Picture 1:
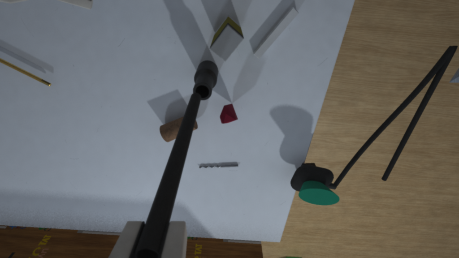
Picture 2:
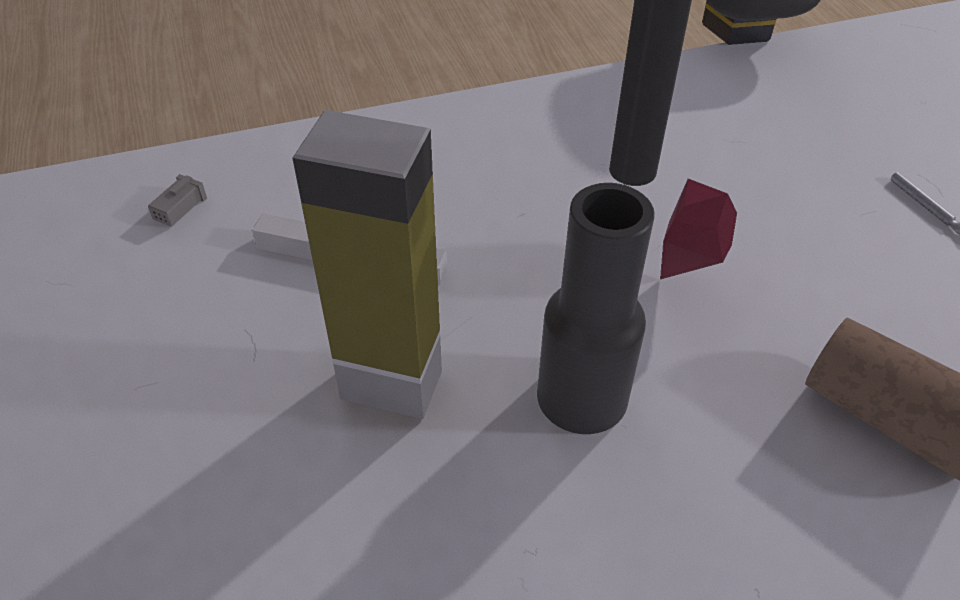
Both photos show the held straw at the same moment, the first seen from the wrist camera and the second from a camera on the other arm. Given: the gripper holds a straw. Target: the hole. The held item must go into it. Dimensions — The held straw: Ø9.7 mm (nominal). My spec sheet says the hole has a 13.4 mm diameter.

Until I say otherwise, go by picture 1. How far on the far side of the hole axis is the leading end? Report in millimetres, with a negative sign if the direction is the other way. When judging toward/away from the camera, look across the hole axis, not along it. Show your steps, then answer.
Picture 1: leading end at [196, 97], hole at [202, 91]
Picture 2: leading end at [632, 170], hole at [612, 208]
Let g be the gap along the axis, d the offset away from picture 1's camera, and s the offset to the right in picture 1
s ≈ -4.2 mm
In picture 1 it looks 6.8 mm out along the axis: 0.38 g + 0.93 d + 0.02 s = 6.8
In picture 2 it looks 8.3 mm out along the axis: 0.75 g + 0.2 d + 0.63 s = 8.3
Solving: g = 14.2 mm, d = 1.6 mm
Answer: 1.6
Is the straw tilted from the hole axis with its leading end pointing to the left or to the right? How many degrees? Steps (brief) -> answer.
Leading end at [196, 97]
50 mm back along its center line: [188, 123]
If it were straight, that would be at [188, 123]
The difference has a component of 0.0 px to the right
At about 1.35 px/mm, that's 0.0 / 1.35 = 0.0 mm
Its back end leans asin(0.0 / 50) = 0° that way
Answer: 0 degrees
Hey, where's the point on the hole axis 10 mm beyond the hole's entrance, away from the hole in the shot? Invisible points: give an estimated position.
[201, 95]
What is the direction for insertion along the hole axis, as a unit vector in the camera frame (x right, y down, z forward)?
[0.00, -0.50, 0.87]
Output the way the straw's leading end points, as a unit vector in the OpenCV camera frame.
[0.00, -0.50, 0.87]
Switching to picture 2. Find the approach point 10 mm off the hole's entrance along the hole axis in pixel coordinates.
[618, 173]
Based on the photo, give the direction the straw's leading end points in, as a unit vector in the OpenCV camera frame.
[-0.01, 0.67, 0.74]
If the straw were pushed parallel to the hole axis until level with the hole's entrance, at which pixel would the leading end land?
[623, 221]
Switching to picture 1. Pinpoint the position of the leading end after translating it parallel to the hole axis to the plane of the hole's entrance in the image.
[197, 92]
